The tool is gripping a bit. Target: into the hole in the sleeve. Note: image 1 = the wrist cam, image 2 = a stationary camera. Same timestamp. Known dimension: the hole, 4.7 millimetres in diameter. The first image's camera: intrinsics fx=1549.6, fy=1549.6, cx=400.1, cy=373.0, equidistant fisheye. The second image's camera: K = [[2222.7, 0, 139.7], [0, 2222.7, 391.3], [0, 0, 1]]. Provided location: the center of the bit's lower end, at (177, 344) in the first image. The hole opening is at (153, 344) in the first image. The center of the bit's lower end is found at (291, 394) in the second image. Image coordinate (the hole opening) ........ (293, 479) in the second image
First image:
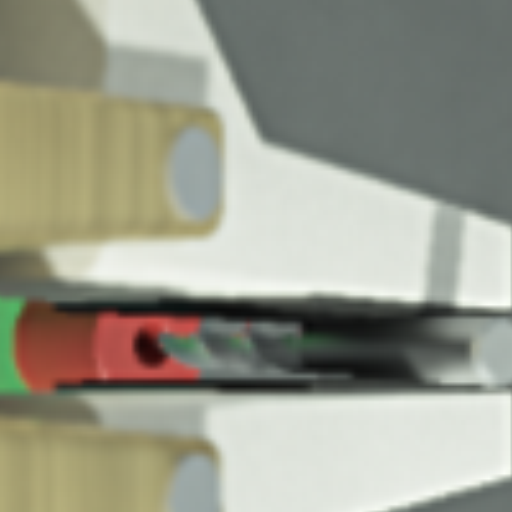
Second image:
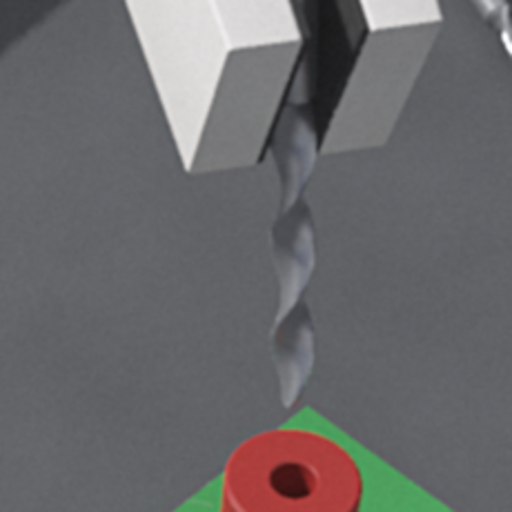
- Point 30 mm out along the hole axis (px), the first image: (348, 349)
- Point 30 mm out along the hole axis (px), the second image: (323, 266)
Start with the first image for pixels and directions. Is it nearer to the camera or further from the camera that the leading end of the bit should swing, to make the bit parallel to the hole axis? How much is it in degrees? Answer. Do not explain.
15° nearer
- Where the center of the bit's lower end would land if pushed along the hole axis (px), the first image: (125, 343)
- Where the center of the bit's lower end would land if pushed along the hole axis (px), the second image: (283, 453)
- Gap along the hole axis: 0.009 m
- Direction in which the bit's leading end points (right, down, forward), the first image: [-0.48, -0.02, 0.88]
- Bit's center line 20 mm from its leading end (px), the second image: (292, 214)
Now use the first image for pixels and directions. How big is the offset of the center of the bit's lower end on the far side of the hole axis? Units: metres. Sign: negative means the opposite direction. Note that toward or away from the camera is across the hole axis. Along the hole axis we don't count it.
-0.003
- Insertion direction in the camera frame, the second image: [-0.04, 0.66, 0.75]
